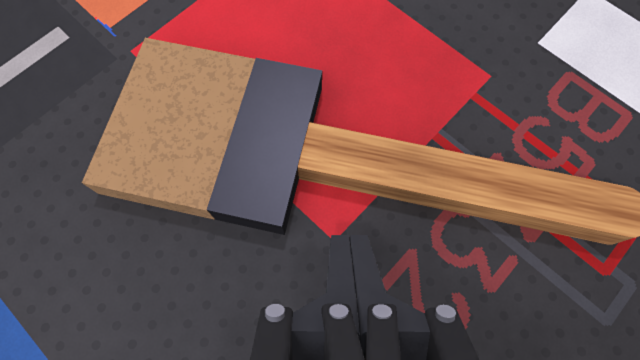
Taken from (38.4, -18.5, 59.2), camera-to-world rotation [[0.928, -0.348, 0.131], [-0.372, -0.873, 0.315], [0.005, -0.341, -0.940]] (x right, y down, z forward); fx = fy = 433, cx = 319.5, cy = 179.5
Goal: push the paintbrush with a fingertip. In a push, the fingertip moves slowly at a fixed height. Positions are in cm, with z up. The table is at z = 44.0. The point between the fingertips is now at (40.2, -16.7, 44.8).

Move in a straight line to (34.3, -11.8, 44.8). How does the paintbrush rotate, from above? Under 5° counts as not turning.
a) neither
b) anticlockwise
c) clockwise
a

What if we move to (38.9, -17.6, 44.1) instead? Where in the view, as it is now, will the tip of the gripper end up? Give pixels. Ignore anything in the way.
(320, 304)
